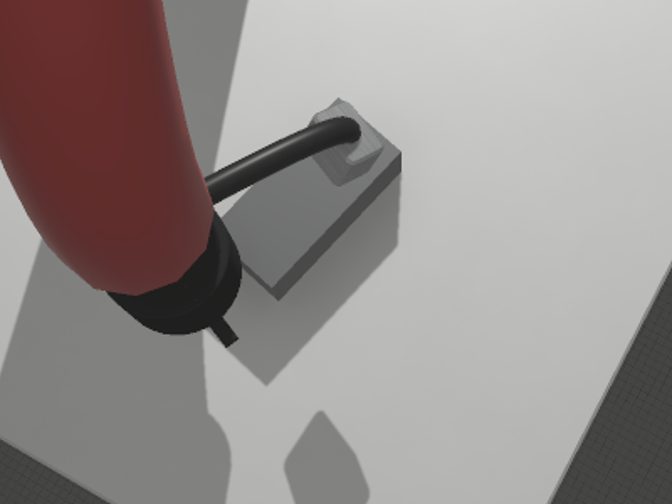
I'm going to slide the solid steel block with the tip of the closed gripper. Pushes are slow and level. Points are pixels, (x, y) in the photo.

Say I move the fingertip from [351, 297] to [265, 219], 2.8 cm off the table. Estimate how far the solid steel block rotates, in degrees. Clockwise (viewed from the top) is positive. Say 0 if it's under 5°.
37
